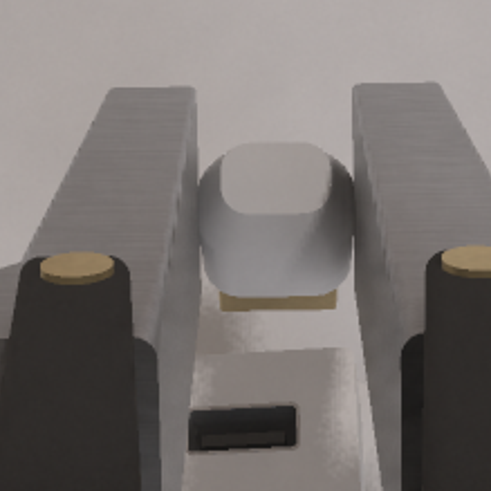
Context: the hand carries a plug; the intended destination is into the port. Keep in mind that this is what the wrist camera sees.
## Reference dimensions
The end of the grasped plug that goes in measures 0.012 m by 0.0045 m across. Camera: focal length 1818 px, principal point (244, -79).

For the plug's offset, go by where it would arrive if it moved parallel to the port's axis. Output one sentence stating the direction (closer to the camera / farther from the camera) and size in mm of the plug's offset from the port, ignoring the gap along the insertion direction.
The plug is 0.8 mm farther from the camera.
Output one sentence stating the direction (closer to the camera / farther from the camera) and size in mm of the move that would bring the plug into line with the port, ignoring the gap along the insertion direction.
Move it 0.8 mm closer to the camera.
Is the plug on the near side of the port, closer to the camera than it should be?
No
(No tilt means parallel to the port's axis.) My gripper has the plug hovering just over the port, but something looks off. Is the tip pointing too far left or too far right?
Too far left.
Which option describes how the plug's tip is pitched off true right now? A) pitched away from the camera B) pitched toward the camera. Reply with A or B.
A
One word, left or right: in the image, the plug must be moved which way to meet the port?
left
